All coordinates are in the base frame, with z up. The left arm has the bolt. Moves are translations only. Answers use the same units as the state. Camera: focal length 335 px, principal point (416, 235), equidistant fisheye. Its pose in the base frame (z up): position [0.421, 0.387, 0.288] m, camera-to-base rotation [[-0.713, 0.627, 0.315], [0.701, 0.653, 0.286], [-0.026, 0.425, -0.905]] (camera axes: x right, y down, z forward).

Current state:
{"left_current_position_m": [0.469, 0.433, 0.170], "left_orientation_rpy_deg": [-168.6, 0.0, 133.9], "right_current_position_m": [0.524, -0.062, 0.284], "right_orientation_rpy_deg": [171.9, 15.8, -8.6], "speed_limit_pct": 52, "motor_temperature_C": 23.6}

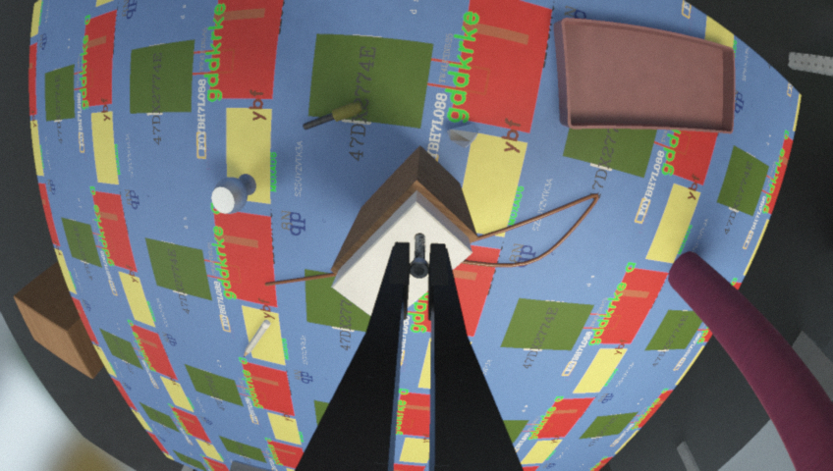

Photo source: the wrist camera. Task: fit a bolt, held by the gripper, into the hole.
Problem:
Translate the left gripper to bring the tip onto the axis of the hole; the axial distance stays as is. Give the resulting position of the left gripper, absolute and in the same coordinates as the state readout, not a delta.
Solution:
[0.474, 0.438, 0.170]
